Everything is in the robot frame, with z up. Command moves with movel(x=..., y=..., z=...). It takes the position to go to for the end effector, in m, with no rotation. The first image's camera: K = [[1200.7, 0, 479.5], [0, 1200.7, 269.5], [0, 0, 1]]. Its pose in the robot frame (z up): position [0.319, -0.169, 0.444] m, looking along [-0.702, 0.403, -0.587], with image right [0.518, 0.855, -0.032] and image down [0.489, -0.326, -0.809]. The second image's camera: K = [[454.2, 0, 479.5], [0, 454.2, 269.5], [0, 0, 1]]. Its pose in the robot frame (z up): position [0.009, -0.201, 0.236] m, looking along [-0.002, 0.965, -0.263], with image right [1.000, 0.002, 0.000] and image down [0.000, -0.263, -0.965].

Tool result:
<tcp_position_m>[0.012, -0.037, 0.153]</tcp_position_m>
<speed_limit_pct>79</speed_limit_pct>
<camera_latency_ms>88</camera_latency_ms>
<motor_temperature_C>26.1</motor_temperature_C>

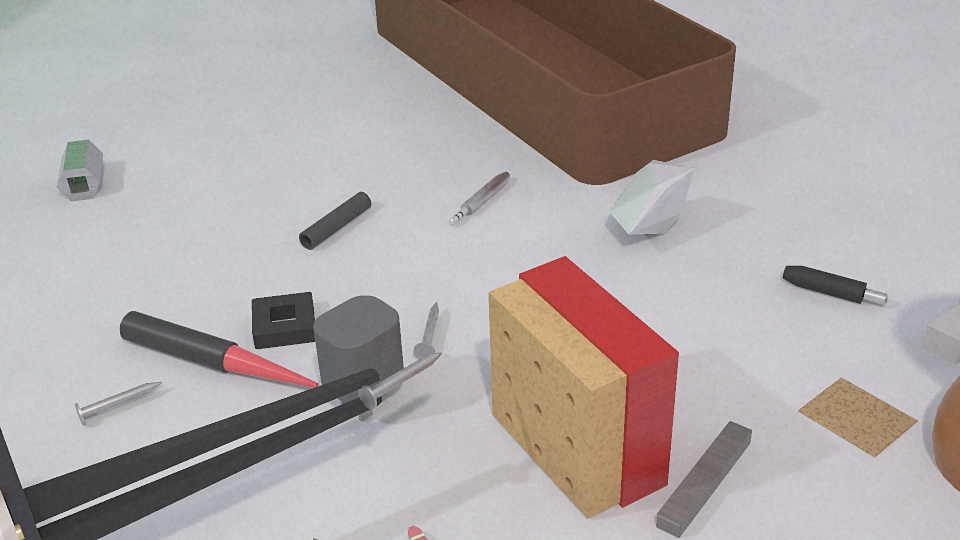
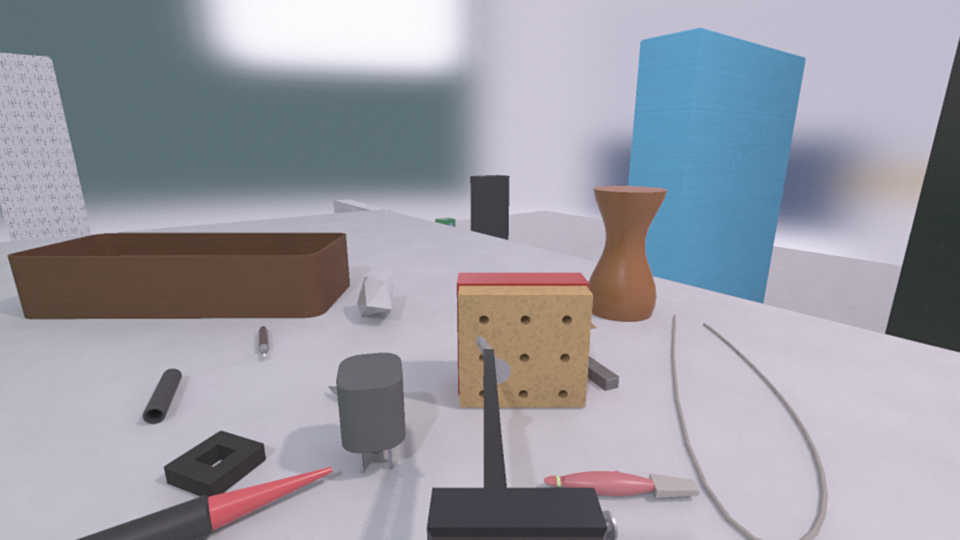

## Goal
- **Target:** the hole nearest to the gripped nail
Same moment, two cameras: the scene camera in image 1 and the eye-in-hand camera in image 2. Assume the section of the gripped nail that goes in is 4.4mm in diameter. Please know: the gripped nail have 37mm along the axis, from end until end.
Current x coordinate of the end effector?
0.012
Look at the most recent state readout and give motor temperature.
26.1 C
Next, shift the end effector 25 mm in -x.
movel(x=-0.013, y=-0.037, z=0.153)
